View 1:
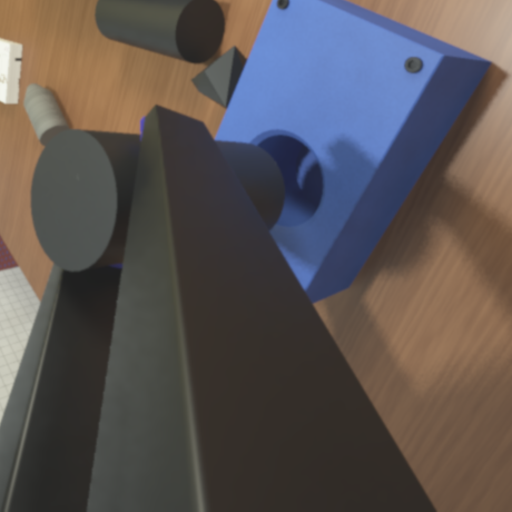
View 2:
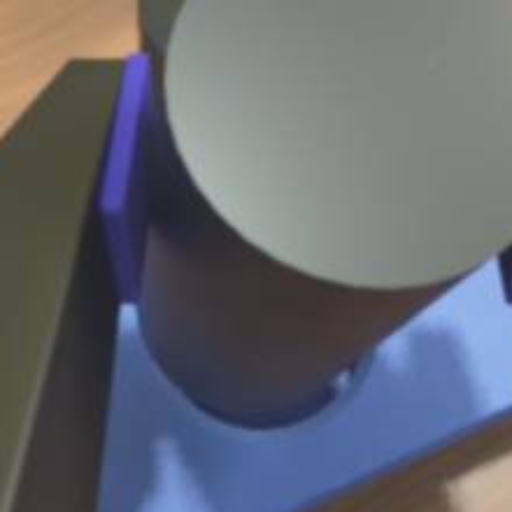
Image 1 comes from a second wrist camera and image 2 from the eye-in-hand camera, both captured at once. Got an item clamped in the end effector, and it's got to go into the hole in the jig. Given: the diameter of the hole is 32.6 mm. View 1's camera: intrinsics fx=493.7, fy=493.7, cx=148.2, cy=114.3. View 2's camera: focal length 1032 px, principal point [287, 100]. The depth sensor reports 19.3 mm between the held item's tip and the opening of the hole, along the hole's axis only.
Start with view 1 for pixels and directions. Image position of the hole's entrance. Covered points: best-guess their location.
[278, 181]
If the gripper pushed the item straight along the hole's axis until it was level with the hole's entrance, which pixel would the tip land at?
[277, 184]
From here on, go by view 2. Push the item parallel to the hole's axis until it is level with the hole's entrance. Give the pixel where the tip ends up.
[254, 324]
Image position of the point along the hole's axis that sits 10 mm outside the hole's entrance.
[260, 305]
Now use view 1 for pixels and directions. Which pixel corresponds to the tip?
[240, 190]
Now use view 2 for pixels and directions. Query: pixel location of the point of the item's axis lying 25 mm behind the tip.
[279, 245]
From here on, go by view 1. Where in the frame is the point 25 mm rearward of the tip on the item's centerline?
[193, 192]
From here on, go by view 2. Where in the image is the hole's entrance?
[262, 320]
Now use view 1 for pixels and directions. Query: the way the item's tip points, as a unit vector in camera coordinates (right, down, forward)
[0.69, 0.08, 0.72]
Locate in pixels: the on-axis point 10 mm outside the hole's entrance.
[260, 184]
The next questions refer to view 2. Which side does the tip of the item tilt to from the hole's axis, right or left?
Left
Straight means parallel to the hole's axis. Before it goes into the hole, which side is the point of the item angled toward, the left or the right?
It's angled toward the left.
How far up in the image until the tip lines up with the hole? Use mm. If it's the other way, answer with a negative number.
1
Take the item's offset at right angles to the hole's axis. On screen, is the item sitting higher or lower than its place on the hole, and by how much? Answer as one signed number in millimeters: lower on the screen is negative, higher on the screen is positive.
-1 mm
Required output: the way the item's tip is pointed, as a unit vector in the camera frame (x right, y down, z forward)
[-0.17, 0.40, 0.90]
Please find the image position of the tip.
[250, 295]
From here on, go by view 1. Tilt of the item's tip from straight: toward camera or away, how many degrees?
Away, 9°
